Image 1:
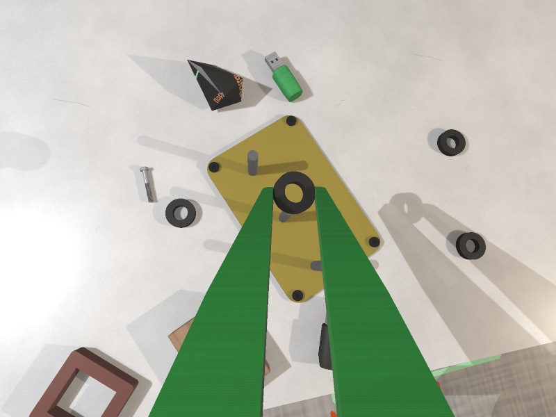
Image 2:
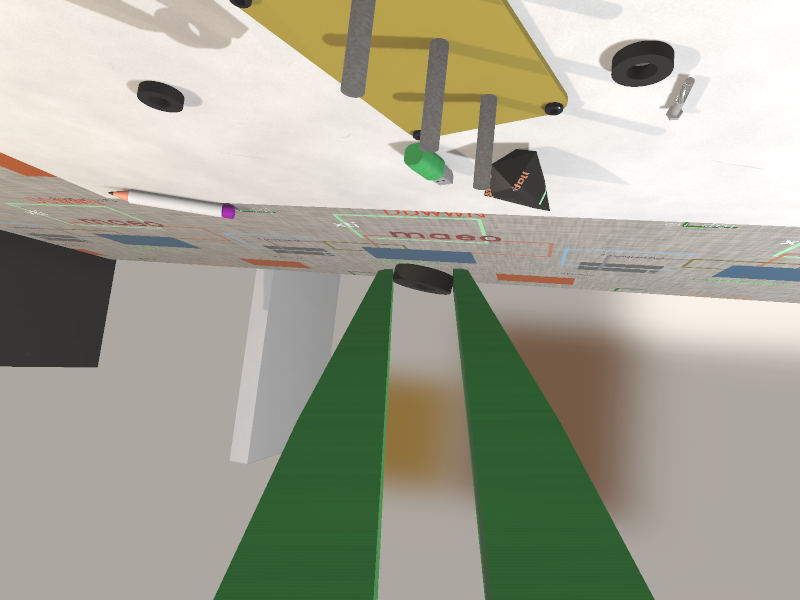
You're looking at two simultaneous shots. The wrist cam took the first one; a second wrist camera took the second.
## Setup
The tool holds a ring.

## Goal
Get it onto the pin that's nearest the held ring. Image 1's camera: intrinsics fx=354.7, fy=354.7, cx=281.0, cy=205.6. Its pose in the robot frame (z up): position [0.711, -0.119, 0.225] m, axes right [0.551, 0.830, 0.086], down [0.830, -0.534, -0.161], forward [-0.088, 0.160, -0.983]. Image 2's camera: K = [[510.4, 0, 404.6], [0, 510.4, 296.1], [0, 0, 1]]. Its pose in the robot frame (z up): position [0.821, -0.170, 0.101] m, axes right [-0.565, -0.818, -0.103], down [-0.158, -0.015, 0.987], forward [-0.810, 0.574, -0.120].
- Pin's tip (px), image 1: [289, 209]
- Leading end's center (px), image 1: [292, 194]
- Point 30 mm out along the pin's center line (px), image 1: [296, 199]
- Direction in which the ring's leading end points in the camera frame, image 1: [-0.21, 0.16, 0.96]
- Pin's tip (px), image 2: [428, 148]
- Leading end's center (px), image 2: [424, 271]
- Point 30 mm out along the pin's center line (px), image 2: [419, 244]
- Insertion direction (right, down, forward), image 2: [0.10, -0.99, 0.12]
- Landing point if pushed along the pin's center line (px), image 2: [437, 150]
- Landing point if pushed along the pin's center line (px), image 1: [284, 207]

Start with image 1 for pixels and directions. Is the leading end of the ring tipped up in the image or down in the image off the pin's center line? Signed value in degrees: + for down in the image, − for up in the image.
0.1

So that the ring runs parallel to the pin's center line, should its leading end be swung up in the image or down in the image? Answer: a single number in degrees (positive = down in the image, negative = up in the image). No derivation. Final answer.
-0.1

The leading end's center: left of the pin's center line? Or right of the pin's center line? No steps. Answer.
Left

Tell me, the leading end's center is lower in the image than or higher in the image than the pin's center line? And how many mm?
Higher, 1.1 mm

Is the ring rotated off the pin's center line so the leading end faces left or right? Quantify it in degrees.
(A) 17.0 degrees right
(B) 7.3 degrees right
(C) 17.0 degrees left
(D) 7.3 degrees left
D

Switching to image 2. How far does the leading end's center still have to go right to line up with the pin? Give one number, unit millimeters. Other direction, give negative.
-2.5

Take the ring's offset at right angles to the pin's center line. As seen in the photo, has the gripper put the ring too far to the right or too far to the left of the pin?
It has put it too far to the right.

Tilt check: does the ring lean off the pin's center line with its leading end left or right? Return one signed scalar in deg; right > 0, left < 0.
7.3

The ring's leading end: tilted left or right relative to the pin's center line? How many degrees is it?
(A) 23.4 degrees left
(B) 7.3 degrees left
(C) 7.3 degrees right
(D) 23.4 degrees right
C
